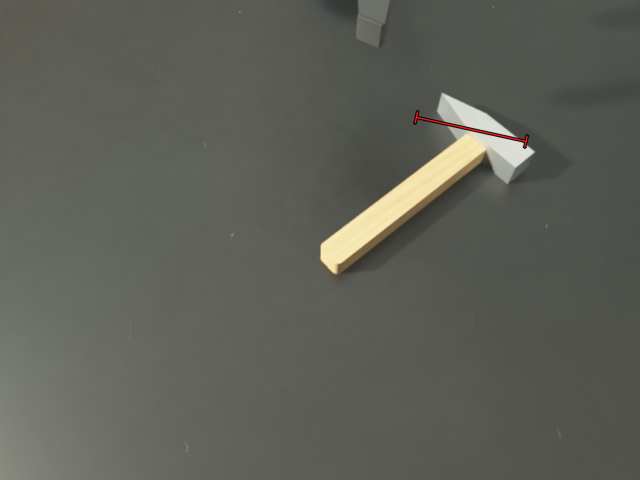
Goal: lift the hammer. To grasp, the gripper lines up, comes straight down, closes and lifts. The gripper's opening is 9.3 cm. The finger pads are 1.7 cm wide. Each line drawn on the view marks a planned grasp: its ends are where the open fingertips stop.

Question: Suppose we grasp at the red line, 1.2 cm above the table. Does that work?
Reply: Yes.
